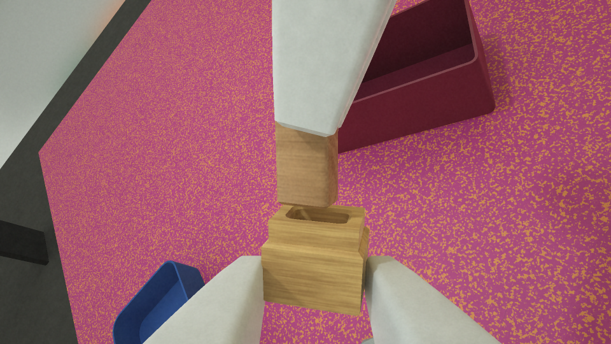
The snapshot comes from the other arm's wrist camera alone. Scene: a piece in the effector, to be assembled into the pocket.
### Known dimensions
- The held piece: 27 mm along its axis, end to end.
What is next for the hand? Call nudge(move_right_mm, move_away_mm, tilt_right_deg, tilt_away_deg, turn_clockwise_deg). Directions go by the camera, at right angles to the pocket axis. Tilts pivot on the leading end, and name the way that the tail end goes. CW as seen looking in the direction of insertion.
nudge(3.4, 0.7, 2, -2, -12)

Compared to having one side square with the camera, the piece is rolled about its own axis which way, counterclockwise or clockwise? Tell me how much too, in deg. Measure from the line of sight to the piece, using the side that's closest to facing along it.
Clockwise, 25°

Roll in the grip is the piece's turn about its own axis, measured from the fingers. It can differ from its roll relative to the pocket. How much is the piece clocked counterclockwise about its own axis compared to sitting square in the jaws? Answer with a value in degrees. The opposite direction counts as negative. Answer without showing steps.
-16
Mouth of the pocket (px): (319, 213)
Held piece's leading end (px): (307, 203)
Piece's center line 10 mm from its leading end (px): (307, 167)
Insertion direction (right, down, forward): [-0.02, 0.97, 0.23]
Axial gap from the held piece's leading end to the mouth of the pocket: 3.2 mm
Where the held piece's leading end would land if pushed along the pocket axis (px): (307, 214)
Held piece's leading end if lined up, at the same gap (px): (319, 202)
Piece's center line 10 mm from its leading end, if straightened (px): (308, 167)
